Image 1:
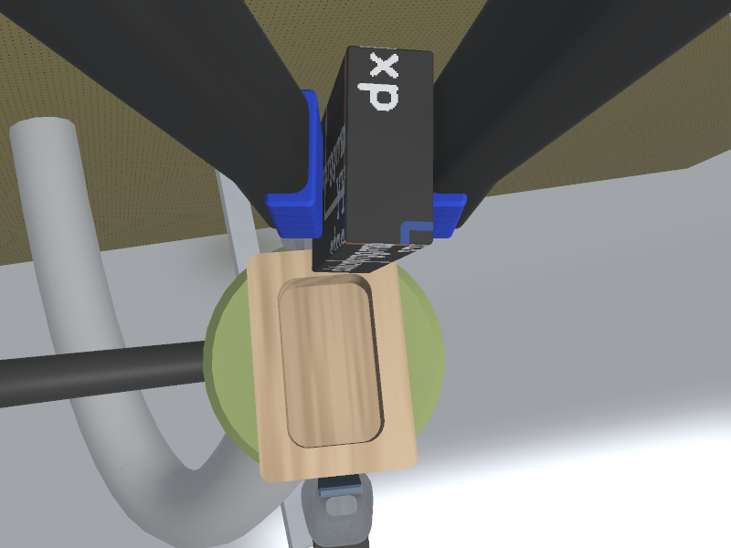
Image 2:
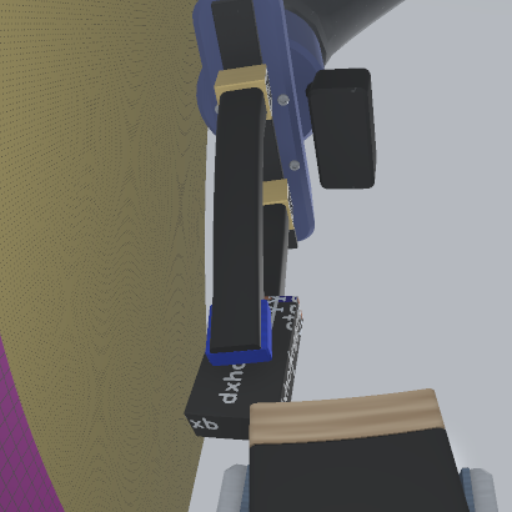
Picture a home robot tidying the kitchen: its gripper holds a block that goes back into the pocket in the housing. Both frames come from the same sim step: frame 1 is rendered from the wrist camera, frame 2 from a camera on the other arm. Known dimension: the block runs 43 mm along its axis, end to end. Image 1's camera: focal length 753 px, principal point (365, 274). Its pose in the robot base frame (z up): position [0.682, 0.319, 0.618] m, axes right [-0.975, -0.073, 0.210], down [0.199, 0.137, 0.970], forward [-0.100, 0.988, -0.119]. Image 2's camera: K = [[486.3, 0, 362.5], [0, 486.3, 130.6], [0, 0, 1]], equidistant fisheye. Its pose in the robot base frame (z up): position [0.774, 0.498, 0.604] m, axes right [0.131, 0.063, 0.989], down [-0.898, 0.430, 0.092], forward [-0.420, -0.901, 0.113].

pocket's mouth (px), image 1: (330, 358)
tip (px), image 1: (342, 206)
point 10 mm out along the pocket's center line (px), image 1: (331, 352)
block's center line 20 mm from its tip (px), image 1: (359, 184)
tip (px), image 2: (234, 428)
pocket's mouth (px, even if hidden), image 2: (344, 427)
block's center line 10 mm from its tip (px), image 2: (241, 396)
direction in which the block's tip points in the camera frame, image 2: [-0.01, 0.36, -0.93]
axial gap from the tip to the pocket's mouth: 3 mm
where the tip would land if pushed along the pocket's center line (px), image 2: (233, 441)
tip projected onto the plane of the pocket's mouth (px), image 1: (341, 212)
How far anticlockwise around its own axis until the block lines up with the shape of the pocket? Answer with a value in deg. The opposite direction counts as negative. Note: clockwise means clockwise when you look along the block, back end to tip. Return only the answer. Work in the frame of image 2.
5
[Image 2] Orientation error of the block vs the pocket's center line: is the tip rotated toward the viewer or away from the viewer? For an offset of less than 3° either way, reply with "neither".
toward
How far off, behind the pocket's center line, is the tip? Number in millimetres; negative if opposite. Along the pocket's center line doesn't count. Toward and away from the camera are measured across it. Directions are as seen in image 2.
6
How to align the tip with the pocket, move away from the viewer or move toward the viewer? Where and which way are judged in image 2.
toward
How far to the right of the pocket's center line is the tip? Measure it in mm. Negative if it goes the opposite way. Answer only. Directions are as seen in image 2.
-24
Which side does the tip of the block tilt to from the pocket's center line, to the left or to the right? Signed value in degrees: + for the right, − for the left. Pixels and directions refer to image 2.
-8
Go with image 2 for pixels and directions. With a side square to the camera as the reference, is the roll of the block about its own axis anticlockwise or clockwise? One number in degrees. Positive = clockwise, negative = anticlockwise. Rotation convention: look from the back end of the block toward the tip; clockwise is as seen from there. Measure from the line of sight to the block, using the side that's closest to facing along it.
22
